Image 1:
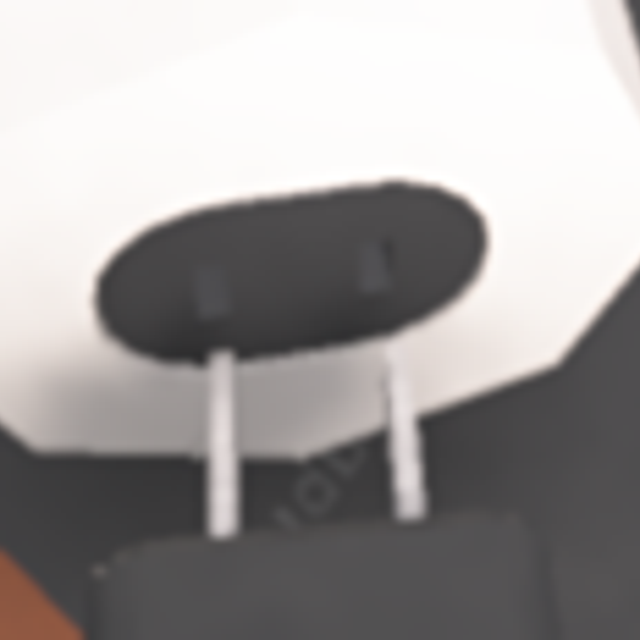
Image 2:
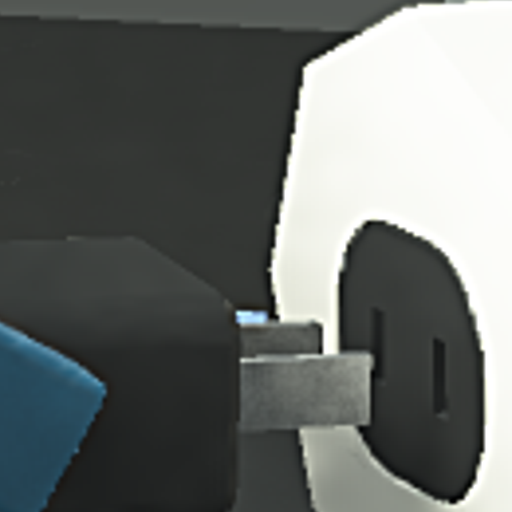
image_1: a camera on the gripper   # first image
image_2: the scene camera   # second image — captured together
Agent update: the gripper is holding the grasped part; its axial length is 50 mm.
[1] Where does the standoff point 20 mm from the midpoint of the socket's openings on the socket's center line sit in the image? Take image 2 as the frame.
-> [208, 388]
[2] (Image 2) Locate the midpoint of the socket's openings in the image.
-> [408, 362]
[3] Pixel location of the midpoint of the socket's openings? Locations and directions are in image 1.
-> [294, 279]
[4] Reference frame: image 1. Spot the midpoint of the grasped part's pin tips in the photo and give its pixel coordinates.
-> [309, 366]
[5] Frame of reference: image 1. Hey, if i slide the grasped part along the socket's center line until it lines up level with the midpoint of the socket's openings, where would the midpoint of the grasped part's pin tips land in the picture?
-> [298, 278]
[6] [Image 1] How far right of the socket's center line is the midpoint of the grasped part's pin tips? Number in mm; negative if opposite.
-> 0.3
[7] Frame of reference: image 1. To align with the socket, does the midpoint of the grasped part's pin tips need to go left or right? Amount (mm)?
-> left, 0.3 mm
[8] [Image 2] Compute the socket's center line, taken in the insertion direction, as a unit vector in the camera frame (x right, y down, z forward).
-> [0.86, -0.16, 0.48]
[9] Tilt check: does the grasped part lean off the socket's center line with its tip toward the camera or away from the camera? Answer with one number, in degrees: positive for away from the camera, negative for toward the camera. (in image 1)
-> 3
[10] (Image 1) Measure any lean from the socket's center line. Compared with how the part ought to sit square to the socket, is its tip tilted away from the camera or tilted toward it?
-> Away from the camera
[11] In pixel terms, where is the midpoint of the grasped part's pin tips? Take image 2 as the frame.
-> [345, 371]
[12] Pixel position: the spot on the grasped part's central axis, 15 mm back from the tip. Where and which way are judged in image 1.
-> [320, 596]
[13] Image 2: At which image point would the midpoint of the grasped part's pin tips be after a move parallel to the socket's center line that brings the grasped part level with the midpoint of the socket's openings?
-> [410, 362]
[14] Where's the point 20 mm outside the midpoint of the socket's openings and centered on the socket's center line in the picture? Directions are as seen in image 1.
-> [329, 573]
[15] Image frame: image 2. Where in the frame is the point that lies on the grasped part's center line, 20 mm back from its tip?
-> [135, 381]
